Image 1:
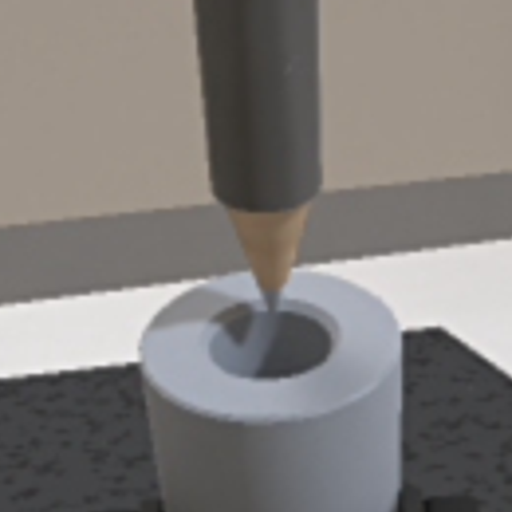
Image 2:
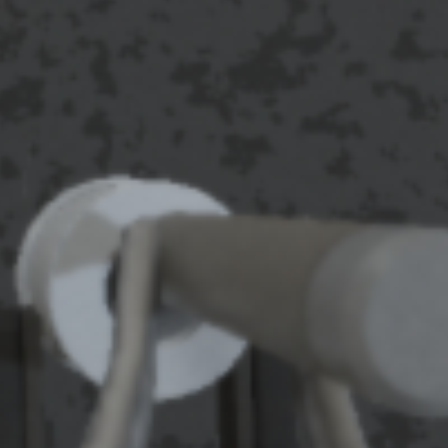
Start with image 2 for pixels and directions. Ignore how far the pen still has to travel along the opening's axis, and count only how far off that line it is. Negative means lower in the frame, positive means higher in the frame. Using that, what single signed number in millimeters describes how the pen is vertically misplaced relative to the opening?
+4.3 mm

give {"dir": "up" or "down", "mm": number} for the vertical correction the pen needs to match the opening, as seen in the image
{"dir": "down", "mm": 4.3}

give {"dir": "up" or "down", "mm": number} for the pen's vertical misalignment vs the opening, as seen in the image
{"dir": "up", "mm": 4.3}
